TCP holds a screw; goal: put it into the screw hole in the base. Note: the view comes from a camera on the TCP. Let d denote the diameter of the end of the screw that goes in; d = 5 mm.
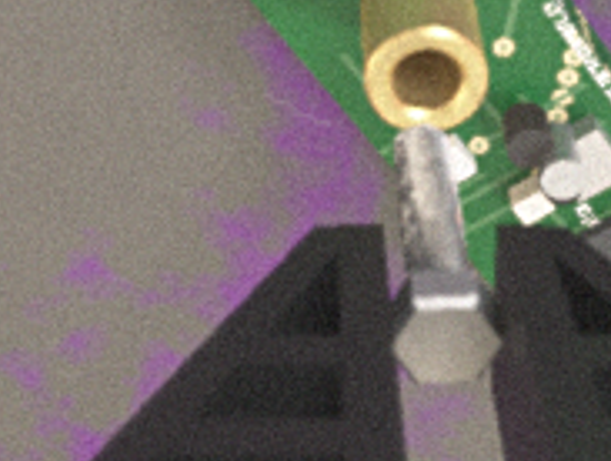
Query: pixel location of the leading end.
[421, 147]
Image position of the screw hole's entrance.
[426, 83]
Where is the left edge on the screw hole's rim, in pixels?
[390, 87]
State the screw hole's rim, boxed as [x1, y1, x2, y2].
[390, 52, 463, 114]
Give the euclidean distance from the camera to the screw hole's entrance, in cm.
14.1 cm
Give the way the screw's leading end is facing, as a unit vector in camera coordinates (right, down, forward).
[-0.01, -0.45, 0.89]
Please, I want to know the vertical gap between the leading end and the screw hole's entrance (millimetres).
8.6 mm
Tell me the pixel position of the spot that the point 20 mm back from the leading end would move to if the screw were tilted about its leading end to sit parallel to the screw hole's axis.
[439, 304]
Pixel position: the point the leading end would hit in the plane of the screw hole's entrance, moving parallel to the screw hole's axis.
[415, 92]
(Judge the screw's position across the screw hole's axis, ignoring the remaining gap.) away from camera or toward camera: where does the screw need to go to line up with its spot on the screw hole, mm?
toward camera, 0.7 mm
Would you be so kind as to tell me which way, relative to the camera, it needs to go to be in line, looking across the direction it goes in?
Toward the camera
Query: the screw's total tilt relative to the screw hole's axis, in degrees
1°
